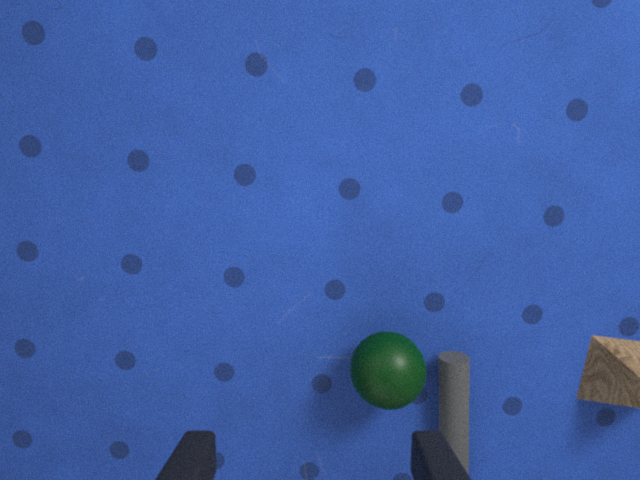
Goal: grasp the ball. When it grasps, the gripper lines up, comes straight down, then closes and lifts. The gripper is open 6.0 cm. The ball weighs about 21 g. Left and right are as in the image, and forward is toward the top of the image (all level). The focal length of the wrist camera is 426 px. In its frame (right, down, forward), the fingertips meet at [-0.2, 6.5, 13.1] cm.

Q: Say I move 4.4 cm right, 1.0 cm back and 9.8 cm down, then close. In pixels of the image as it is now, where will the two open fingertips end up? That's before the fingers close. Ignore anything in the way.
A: [340, 351] and [450, 351]

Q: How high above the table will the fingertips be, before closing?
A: 2.1 cm

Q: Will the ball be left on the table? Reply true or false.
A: false

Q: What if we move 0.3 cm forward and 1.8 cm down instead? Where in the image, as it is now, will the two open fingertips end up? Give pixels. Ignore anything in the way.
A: [227, 411] and [399, 411]

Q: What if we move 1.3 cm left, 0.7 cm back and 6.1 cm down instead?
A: [217, 379] and [351, 379]

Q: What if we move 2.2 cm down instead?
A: [230, 413] and [397, 412]
